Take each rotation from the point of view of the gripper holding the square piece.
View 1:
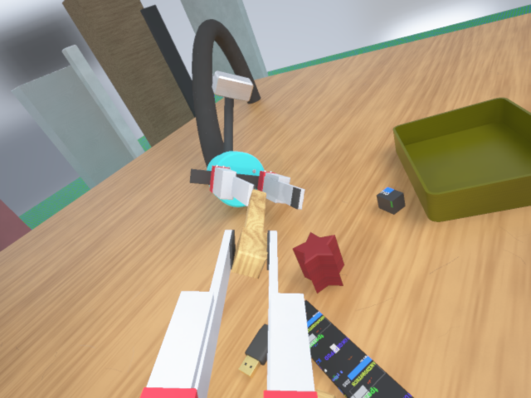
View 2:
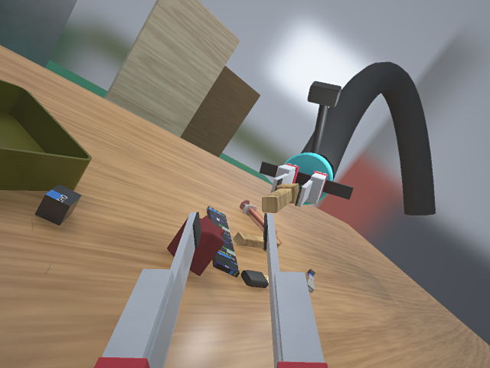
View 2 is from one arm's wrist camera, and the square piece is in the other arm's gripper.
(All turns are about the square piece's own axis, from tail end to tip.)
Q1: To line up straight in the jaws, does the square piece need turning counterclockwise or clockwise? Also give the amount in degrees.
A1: Counterclockwise, 17°
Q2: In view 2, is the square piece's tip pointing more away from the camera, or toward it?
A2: Toward
